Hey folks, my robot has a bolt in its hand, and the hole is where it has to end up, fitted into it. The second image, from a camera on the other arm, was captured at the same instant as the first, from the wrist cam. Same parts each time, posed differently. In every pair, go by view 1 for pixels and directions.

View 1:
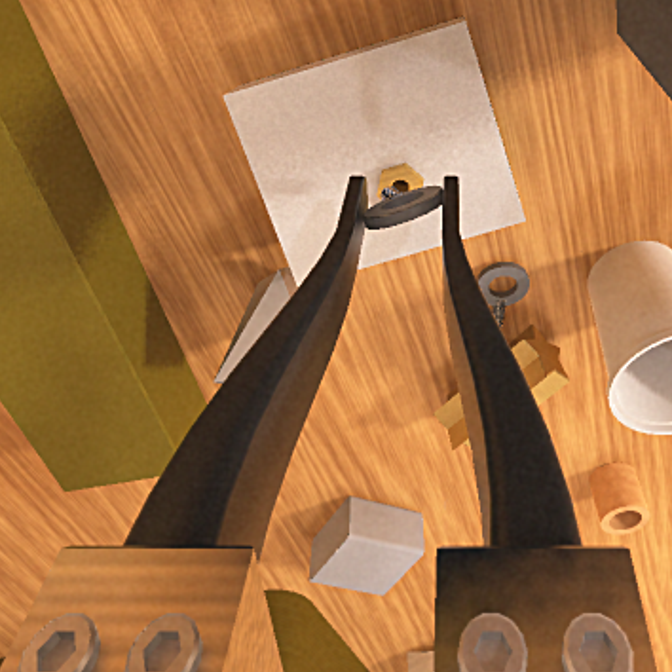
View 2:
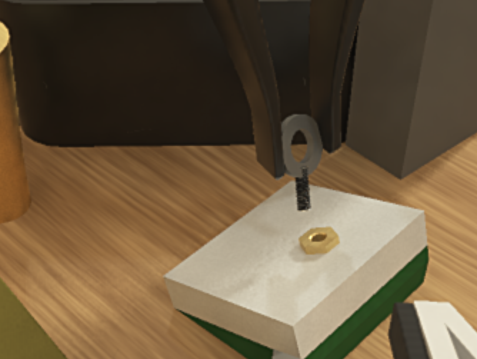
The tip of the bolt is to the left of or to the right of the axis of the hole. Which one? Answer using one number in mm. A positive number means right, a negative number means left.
-2.0
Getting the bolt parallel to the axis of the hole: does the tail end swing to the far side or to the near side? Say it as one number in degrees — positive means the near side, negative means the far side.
-17

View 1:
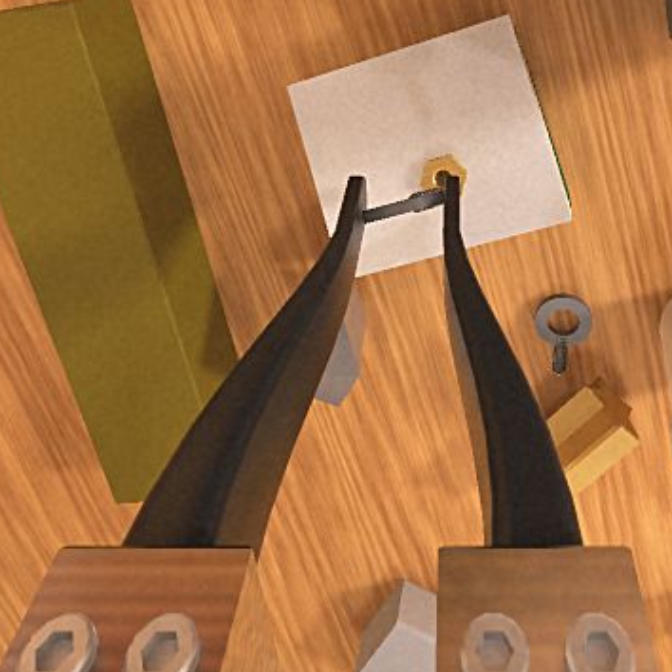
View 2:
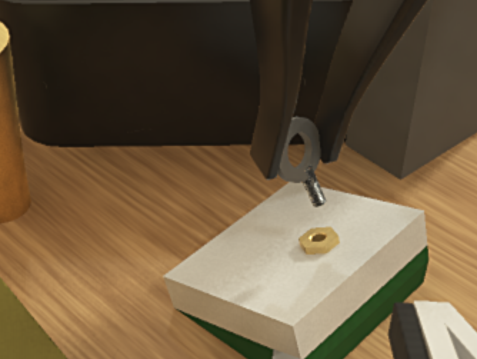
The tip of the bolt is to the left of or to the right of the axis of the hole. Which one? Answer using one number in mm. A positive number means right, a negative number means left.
1.2
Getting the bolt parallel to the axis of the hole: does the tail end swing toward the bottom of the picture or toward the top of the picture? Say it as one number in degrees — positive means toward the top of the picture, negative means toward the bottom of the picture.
-2
